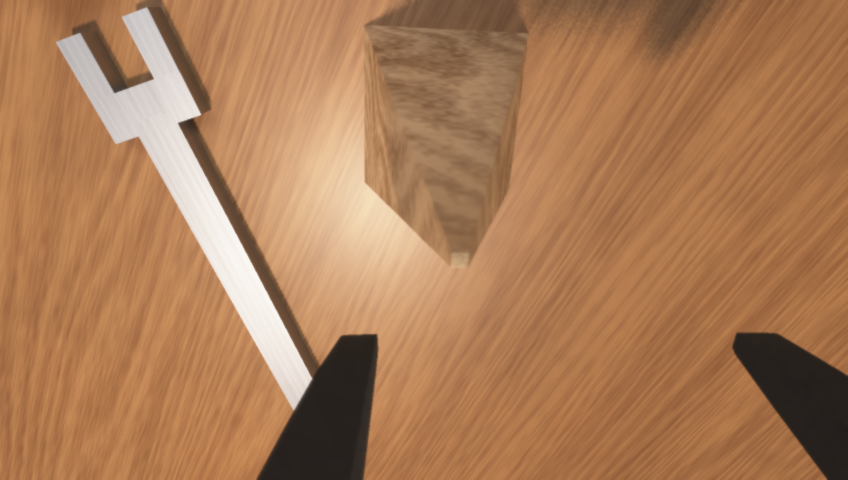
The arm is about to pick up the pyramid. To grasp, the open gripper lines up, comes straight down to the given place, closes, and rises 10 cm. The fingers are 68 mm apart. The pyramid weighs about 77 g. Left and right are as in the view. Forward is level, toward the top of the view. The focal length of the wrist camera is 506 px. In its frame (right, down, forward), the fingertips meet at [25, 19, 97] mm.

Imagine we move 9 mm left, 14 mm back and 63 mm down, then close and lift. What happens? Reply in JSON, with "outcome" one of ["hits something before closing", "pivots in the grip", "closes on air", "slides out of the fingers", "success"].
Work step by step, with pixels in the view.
Open fingertips: [369, 257] and [584, 256]
Their height above the table: 45 mm
Way in: clear.
Between the pads: nothing. They close 16 mm to the side of it.
Answer: {"outcome": "closes on air"}

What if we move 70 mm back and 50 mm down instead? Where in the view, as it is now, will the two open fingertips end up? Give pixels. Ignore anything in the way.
[398, 421] and [599, 420]

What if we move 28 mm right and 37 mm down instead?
[499, 254] and [765, 253]
